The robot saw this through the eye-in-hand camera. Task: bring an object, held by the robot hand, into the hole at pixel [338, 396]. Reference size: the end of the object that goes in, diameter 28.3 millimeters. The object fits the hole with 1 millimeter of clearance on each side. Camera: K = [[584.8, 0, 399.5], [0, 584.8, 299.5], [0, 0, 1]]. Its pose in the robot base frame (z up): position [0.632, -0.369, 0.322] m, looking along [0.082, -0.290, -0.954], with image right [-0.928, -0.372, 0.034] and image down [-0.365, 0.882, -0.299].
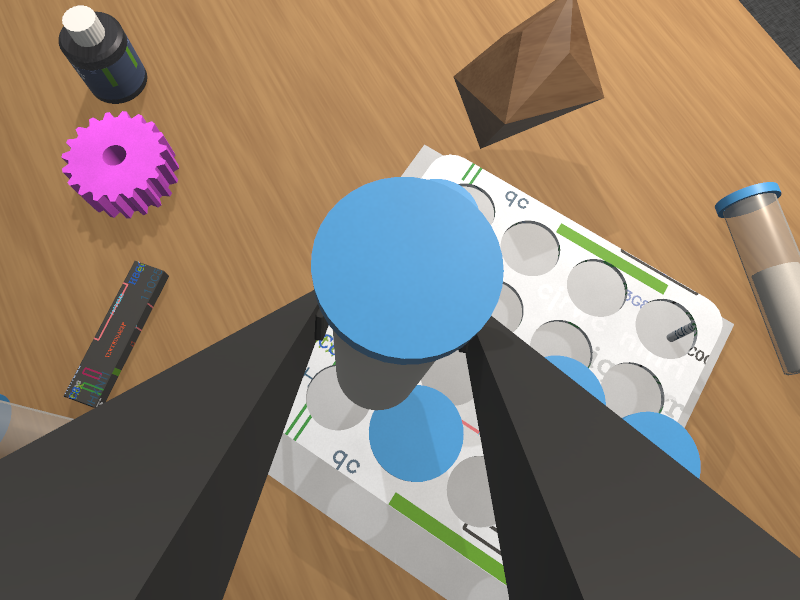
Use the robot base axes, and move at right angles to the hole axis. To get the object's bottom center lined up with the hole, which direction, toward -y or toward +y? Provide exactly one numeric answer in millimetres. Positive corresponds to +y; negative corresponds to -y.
6.3

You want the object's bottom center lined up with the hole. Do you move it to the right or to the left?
Left

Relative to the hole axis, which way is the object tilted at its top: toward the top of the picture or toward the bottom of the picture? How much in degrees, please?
Down, 1°

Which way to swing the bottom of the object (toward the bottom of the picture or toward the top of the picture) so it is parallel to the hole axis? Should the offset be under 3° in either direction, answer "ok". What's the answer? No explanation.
ok

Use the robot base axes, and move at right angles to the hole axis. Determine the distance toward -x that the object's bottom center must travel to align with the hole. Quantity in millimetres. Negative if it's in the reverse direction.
-16.7

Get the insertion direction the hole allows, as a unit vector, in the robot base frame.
[0.00, 0.00, -1.00]

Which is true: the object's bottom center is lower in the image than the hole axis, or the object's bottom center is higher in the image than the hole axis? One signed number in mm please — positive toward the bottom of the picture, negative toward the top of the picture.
0.4

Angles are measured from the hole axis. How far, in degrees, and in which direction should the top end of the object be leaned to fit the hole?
3° to the left

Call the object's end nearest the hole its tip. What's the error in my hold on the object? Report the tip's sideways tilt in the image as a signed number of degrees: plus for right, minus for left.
-3°

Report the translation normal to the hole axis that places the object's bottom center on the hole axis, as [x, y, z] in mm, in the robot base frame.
[16.7, 6.3, 0.0]

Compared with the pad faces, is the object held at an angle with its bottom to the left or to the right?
Left

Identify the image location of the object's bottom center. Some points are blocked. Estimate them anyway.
(377, 369)

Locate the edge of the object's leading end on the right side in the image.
(413, 369)

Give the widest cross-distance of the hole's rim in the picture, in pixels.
67 px

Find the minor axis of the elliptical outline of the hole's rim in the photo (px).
65 px

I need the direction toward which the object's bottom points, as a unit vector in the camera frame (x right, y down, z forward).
[-0.09, 0.29, 0.95]

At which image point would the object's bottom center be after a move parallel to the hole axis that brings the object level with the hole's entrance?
(377, 397)

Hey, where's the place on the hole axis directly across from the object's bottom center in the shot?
(325, 368)
